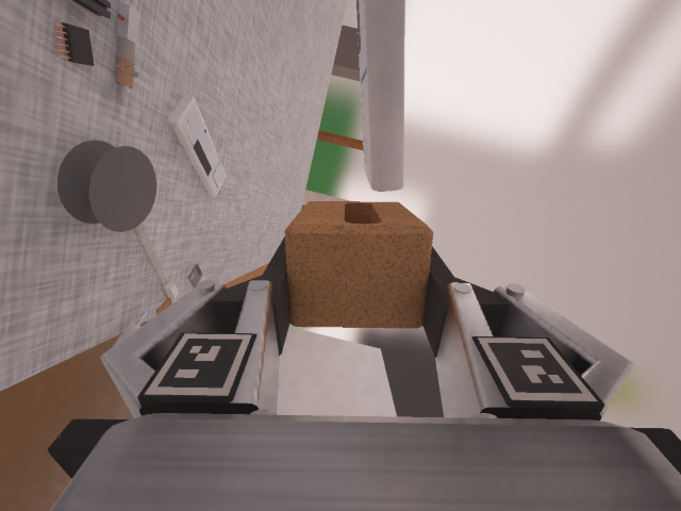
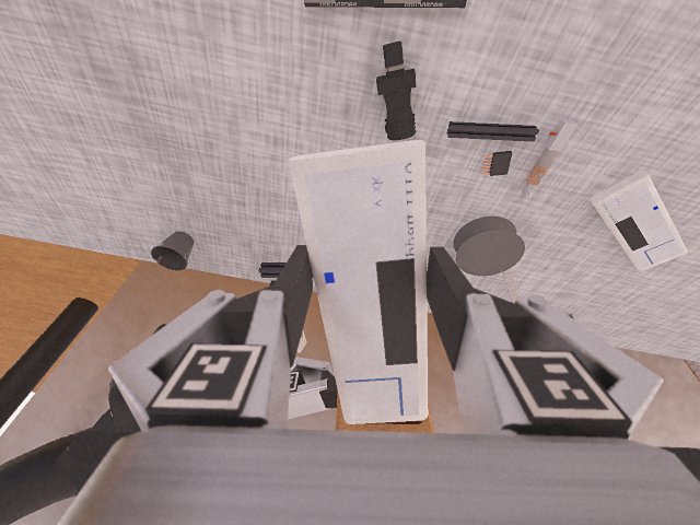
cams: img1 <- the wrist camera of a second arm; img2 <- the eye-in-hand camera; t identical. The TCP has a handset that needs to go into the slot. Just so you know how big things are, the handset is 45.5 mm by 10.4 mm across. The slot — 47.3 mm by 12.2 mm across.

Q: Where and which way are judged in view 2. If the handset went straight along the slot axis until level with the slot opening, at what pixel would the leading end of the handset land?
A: (384, 426)

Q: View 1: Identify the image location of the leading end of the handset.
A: (381, 177)

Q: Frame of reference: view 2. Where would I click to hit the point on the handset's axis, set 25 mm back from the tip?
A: (381, 382)

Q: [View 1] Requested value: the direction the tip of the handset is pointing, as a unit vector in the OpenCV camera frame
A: [0.08, 0.90, 0.42]

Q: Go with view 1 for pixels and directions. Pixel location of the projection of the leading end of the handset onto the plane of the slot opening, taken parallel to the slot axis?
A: (379, 211)

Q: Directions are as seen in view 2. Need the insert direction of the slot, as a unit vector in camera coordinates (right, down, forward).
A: [0.01, 0.84, 0.55]

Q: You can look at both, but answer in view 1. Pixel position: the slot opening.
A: (360, 210)

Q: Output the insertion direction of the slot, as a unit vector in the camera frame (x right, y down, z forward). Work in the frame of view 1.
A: [-0.01, 0.95, 0.32]

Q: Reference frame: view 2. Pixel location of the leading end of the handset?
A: (385, 413)

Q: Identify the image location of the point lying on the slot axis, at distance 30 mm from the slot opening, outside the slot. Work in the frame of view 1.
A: (362, 128)

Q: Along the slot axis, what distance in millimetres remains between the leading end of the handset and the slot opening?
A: 13 mm

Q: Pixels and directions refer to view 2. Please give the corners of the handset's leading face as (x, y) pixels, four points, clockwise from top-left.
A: (344, 407), (425, 402), (429, 420), (343, 424)

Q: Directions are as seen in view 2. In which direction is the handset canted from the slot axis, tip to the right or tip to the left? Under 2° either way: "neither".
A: Right

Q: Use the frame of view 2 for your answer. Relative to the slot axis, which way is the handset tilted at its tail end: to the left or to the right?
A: Left

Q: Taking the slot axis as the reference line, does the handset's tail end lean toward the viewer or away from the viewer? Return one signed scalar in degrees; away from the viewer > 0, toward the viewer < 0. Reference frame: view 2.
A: +4

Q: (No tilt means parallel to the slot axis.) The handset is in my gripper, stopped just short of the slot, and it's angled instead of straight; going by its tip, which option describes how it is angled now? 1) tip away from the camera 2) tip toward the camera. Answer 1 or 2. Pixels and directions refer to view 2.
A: 2

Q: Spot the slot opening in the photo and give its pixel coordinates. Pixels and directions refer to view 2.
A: (383, 413)

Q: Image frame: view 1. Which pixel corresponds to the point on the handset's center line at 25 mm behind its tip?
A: (379, 104)

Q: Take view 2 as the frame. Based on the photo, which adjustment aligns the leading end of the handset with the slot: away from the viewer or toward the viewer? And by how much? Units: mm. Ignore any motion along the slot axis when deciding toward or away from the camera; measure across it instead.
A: Away, 7 mm

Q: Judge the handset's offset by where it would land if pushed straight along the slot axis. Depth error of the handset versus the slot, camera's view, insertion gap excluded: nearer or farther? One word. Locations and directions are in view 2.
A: nearer

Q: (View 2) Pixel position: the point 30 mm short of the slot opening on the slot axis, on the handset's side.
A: (386, 381)
